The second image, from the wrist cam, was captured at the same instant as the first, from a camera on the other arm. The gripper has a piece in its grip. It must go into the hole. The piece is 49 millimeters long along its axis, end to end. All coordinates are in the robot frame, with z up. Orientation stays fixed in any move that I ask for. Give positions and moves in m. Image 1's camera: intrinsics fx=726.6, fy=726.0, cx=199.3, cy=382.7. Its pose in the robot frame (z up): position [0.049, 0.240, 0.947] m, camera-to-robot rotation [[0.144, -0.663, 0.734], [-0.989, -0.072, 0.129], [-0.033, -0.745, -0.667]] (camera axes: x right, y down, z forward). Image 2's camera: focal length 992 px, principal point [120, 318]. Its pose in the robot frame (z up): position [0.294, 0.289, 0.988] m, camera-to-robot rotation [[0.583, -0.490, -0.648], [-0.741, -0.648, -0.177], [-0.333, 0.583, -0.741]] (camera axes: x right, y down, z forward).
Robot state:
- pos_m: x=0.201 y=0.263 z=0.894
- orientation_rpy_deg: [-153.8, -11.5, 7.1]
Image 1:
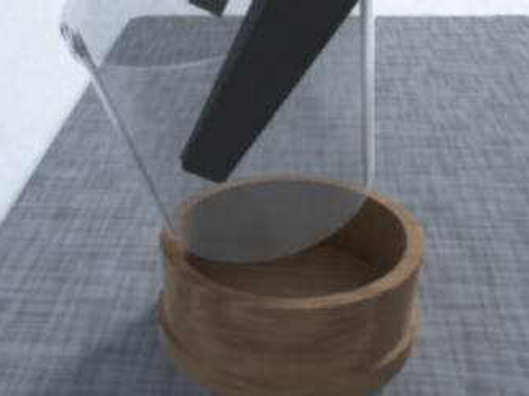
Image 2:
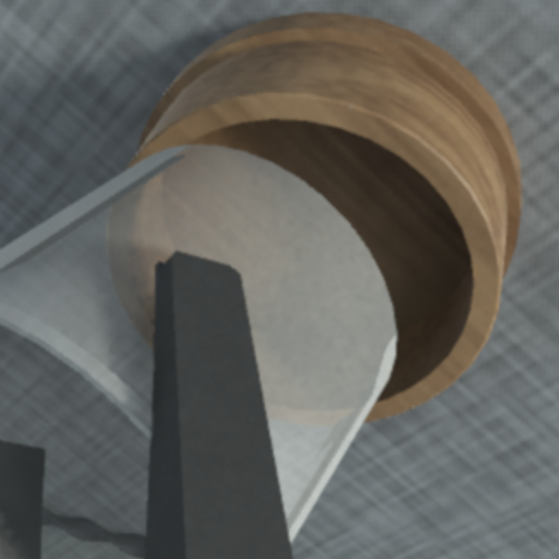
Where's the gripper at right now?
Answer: x=0.201 y=0.263 z=0.894

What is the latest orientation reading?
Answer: [-153.8, -11.5, 7.1]

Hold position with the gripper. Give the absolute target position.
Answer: x=0.201 y=0.263 z=0.894
